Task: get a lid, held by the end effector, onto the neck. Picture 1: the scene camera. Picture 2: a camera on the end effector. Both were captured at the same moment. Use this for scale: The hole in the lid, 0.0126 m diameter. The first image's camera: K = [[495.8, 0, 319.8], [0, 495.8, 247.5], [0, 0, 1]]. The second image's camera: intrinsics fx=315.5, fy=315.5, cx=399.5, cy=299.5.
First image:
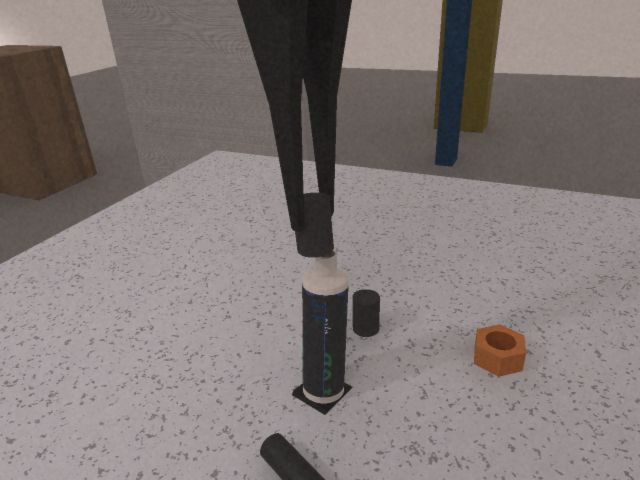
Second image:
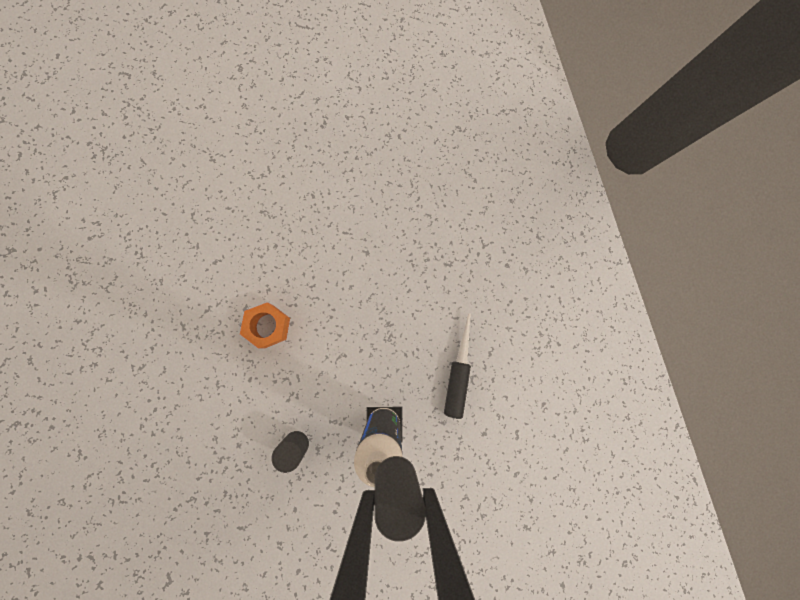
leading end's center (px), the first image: (315, 249)
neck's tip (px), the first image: (325, 253)
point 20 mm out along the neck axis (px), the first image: (326, 213)
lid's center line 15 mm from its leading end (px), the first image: (312, 218)
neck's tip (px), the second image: (376, 472)
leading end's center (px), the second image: (395, 477)
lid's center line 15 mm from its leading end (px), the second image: (398, 498)
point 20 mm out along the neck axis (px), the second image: (373, 495)
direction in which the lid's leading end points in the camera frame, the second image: [-0.08, 0.07, 0.99]
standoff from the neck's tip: 5 mm
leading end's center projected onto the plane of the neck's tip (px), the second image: (395, 472)
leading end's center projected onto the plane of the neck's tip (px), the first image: (315, 259)
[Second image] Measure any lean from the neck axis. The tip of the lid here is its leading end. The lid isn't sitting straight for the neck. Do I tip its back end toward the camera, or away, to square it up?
Toward
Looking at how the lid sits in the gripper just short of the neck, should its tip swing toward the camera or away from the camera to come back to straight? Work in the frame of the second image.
Its tip should swing 4° away from the camera.
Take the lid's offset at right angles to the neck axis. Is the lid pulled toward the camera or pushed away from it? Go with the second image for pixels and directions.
pulled
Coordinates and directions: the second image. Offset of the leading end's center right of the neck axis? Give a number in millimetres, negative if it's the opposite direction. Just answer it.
8
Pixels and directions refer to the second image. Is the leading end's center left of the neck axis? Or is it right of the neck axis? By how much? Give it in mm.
8 mm right
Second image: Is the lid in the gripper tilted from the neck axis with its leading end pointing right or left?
left
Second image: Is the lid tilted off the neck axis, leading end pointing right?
no
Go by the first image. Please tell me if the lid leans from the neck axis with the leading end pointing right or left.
right
